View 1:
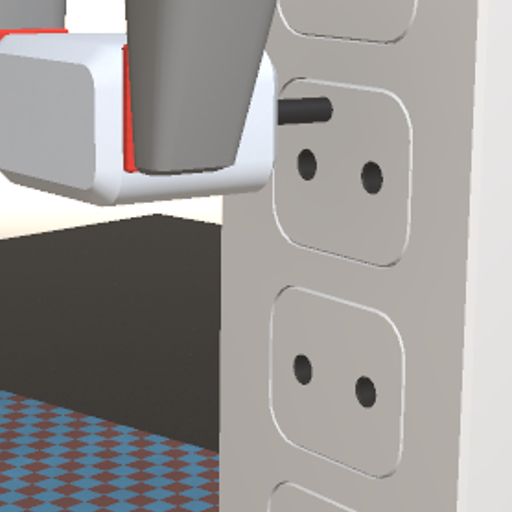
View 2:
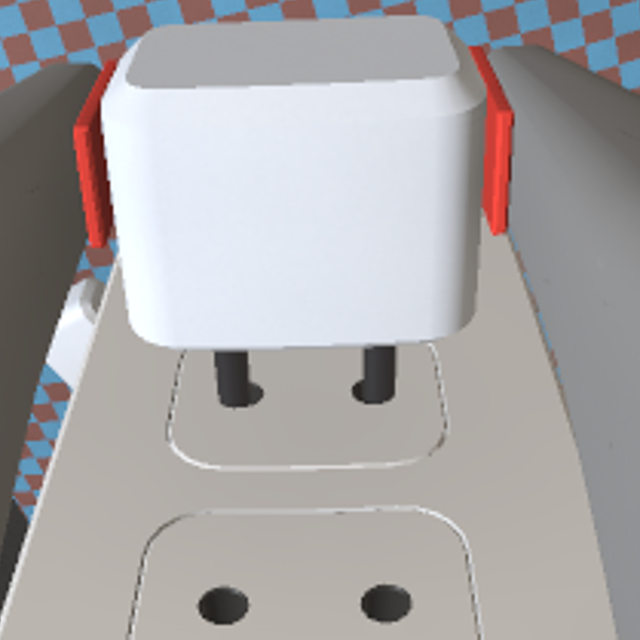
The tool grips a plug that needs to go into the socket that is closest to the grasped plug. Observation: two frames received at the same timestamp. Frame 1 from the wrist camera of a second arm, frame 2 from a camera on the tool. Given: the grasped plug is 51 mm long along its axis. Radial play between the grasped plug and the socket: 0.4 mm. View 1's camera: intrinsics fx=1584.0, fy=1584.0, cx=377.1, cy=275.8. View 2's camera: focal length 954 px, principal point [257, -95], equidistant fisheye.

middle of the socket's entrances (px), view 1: [338, 171]
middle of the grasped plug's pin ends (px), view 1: [293, 104]
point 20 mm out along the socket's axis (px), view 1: [250, 179]
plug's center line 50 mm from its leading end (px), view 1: [42, 118]
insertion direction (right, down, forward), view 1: [0.76, -0.11, 0.64]
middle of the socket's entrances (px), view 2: [307, 393]
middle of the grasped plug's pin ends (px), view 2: [306, 398]
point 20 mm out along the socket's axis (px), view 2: [303, 288]
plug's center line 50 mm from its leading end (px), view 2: [292, 56]
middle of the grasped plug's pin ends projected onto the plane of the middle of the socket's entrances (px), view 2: [308, 451]
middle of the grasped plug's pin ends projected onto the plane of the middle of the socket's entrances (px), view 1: [339, 102]

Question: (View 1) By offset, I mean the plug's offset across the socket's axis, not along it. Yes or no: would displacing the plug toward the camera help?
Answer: No

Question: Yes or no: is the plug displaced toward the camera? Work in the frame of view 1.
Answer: Yes

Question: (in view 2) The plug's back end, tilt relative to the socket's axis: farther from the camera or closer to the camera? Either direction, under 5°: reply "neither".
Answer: neither
